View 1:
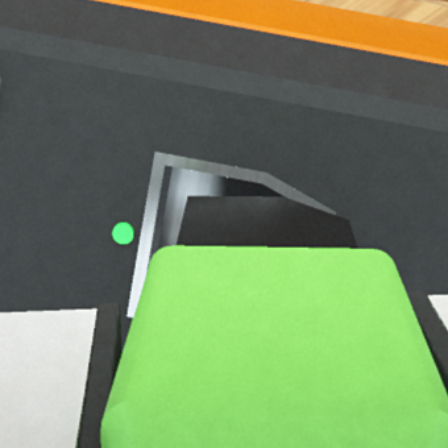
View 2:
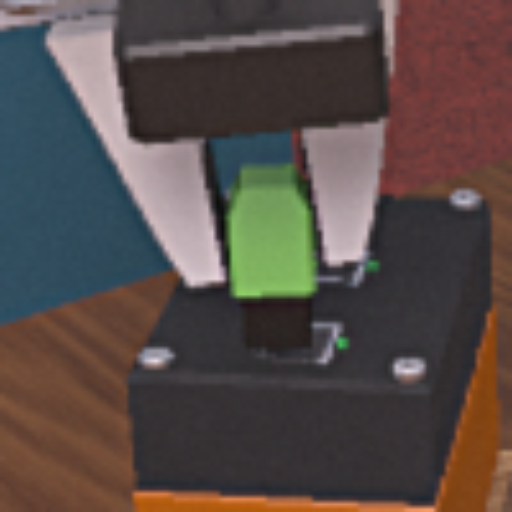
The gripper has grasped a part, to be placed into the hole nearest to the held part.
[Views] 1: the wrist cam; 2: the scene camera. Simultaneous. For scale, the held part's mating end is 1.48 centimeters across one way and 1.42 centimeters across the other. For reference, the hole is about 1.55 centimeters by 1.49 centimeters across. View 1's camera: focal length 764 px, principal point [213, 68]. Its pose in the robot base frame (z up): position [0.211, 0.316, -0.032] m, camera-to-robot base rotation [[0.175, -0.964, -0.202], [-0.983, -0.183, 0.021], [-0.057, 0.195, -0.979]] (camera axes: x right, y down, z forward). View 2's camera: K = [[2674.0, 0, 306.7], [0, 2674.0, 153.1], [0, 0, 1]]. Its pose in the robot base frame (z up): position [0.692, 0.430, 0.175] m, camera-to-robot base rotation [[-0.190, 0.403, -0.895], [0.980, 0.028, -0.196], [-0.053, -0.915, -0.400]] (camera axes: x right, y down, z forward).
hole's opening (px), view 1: [231, 253]
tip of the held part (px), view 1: [267, 267]
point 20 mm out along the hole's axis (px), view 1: [222, 376]
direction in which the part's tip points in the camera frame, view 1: [0.05, -0.20, 0.98]
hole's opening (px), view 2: [294, 342]
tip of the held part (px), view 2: [279, 336]
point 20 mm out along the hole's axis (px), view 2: [289, 261]
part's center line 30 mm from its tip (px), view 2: [270, 213]
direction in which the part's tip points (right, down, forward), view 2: [0.06, 0.91, 0.40]
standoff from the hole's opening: 1.5 mm
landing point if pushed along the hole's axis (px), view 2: [279, 341]
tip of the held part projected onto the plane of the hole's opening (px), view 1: [267, 260]

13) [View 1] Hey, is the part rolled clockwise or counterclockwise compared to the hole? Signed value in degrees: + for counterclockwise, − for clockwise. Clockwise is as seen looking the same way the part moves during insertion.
10

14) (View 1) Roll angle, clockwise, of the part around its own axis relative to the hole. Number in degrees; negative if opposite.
-10

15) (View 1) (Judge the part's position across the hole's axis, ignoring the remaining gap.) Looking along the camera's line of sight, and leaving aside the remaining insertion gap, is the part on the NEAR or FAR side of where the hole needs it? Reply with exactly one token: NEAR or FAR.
FAR

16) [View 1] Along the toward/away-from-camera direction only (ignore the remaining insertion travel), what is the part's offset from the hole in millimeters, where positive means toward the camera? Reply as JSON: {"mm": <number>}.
{"mm": -0.6}
